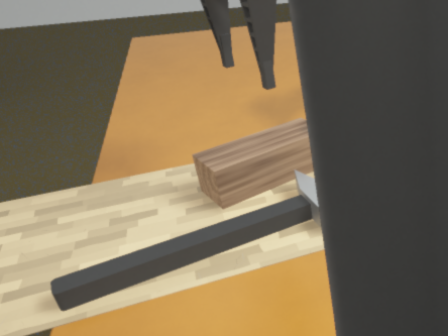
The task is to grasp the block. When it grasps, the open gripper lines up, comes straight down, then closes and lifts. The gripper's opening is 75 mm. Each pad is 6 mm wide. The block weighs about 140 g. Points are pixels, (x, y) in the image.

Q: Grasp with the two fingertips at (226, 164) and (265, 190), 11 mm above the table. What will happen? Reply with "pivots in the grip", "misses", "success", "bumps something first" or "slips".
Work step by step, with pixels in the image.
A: Way in: clear.
The fingers overlap it by 29 mm from their tips.
Width at the pads: 46 mm
Once gripped, the pads press on it head-on.
Weight: about 140 g
Center of mass: (265, 159), 25 mm horizontally from the middle of where it's gripped
The pads can hold that.
Answer: success
